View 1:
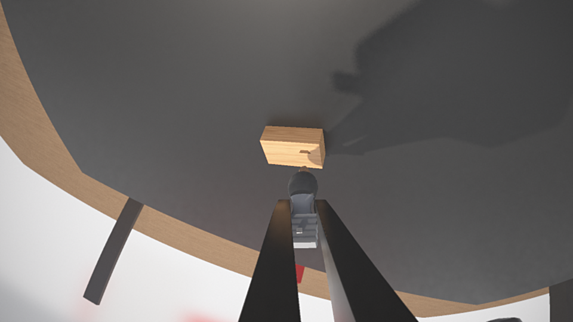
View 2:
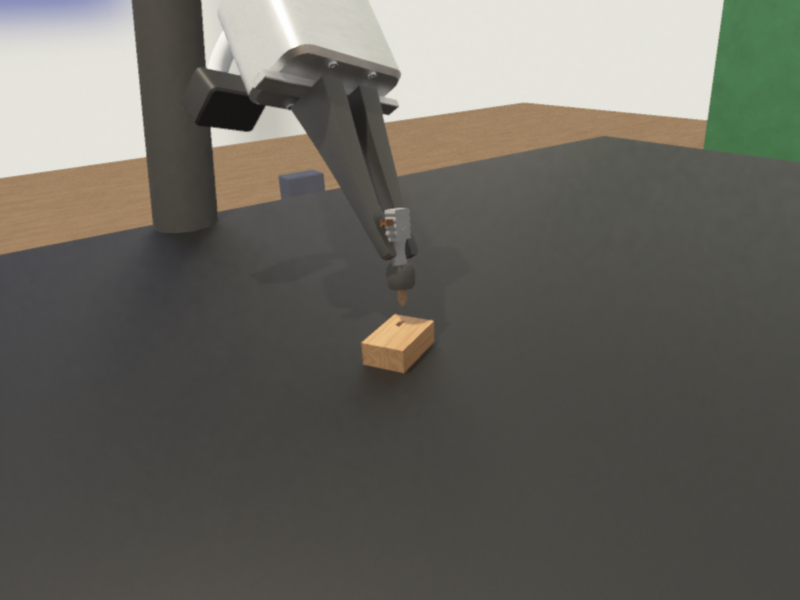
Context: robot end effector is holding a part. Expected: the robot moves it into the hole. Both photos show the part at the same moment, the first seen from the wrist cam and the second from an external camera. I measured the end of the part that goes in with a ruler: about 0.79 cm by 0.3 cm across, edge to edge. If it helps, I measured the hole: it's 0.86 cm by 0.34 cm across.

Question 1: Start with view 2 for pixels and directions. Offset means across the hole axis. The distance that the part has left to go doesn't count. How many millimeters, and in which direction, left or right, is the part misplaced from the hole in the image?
2.0 mm, right
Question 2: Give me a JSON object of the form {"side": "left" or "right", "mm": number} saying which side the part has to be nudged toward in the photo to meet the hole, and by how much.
{"side": "left", "mm": 2.0}
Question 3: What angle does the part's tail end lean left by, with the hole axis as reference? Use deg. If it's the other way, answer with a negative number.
0
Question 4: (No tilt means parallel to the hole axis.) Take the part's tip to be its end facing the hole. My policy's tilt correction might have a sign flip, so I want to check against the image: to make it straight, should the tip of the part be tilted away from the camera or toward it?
The tip should be tilted away from the camera.
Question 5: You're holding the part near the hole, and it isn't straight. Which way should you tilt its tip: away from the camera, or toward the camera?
away
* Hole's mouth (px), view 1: [304, 151]
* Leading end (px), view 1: [304, 166]
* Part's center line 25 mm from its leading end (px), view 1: [302, 198]
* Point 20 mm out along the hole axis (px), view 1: [298, 176]
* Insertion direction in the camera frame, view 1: [0.25, -0.78, 0.57]
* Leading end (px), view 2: [402, 305]
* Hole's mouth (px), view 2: [399, 323]
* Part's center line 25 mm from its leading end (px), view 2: [399, 262]
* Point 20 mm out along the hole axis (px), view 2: [398, 292]
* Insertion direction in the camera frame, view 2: [0.05, 0.92, 0.40]
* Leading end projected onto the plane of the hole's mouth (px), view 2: [403, 322]
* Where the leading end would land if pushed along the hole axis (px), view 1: [307, 153]
